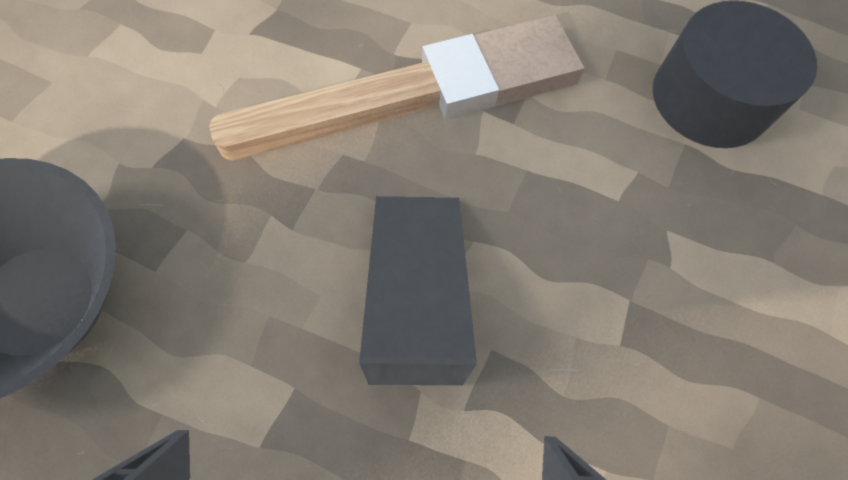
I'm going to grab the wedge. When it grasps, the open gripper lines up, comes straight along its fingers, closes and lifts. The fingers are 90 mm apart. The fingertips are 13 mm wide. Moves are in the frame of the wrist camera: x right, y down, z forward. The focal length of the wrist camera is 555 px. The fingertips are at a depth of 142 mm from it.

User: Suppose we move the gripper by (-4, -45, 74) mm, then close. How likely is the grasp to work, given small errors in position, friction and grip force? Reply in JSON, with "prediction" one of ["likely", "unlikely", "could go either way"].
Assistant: {"prediction": "likely"}
